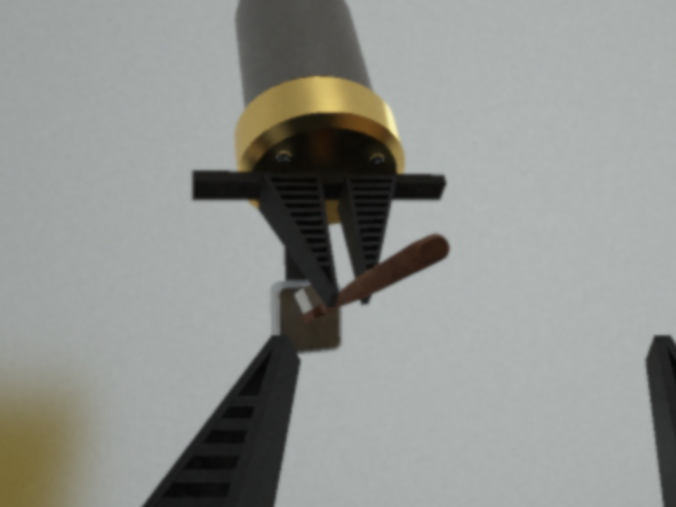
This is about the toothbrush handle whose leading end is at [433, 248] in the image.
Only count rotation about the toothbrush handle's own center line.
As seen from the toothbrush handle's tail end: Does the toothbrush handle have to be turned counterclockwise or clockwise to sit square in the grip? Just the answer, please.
Counterclockwise

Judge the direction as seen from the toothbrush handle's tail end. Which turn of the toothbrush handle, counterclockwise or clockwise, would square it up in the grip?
Counterclockwise

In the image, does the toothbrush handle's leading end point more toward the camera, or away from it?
Toward
